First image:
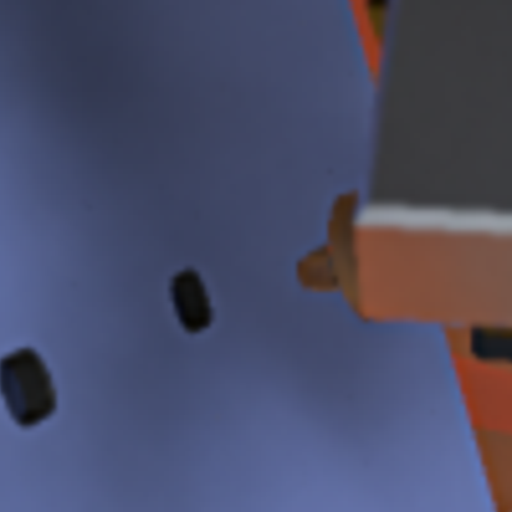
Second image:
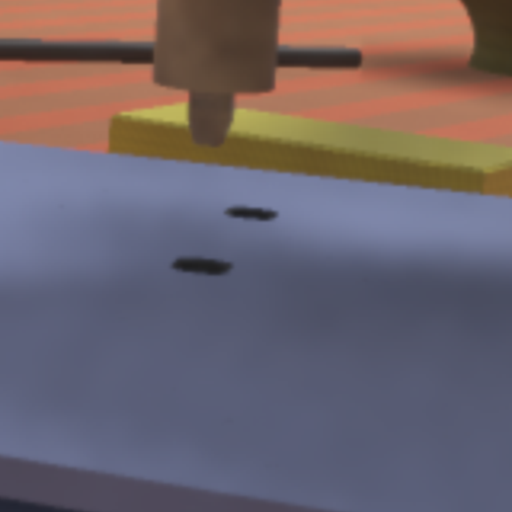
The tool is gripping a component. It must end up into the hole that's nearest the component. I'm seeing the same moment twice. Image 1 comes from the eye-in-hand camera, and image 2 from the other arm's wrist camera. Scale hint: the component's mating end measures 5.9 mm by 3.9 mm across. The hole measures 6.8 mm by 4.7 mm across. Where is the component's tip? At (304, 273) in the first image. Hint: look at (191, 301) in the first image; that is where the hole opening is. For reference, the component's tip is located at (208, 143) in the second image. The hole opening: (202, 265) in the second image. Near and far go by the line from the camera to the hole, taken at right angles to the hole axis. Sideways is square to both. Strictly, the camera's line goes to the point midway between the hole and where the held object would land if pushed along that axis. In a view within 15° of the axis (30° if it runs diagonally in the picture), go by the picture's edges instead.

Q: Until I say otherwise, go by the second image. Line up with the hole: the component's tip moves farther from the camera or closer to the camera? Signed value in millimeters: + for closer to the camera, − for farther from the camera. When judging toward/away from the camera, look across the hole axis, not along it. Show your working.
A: The second image: tip at (208, 143), hole at (202, 265)
The first image: tip at (304, 273), hole at (191, 301)
Let g be the gap along the axis, d the offset away from the second image's camera, and s the offset to the right in the second image
s ≈ -0.2 mm
In the second image it looks 11.5 mm out along the axis: 0.98 g + 0.2 d = 11.5
In the first image it looks 10.5 mm out along the axis: 0.9 g - 0.43 d - 0.11 s = 10.5
Solving: g = 11.7 mm, d = 0.1 mm
=> +0.1
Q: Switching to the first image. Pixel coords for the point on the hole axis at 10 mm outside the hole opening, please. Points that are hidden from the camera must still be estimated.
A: (287, 276)
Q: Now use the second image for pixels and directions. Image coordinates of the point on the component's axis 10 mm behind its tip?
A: (216, 38)
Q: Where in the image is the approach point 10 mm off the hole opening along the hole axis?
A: (209, 161)
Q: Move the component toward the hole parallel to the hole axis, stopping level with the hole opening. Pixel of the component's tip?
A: (199, 265)
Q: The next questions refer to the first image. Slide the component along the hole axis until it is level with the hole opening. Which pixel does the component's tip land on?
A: (192, 303)
